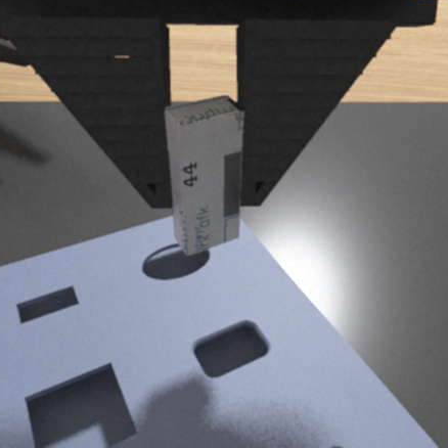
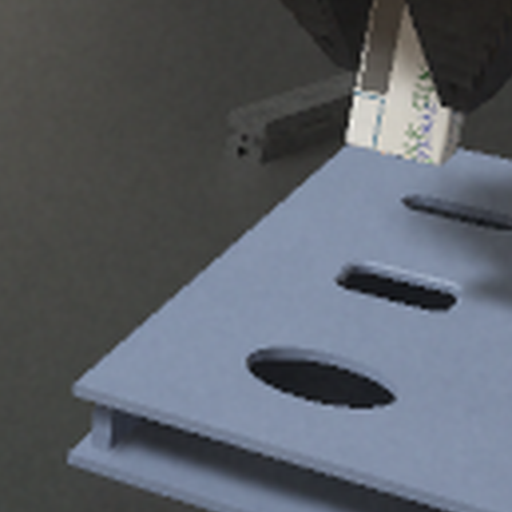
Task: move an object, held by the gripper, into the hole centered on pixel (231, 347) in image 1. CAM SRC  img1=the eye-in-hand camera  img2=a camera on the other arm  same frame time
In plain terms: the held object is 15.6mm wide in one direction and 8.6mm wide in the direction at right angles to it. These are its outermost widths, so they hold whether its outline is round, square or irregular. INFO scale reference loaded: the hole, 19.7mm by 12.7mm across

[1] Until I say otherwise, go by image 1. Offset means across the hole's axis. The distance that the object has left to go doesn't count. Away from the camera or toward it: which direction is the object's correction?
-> Toward the camera.

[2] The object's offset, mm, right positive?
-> -6 mm

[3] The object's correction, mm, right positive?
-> 6 mm

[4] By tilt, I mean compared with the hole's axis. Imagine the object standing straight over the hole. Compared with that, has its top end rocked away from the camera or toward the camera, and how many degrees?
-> Toward the camera, 2 degrees.

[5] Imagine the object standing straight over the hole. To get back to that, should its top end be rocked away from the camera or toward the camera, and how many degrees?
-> Away from the camera, 2 degrees.

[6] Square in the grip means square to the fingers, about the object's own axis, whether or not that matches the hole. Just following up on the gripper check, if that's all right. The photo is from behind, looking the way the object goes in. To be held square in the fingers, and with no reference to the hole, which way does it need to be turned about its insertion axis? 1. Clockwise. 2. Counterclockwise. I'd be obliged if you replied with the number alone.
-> 1

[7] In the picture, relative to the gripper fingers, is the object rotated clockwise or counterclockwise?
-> It's rotated counterclockwise.

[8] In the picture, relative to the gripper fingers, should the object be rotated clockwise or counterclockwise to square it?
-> It should be rotated clockwise.
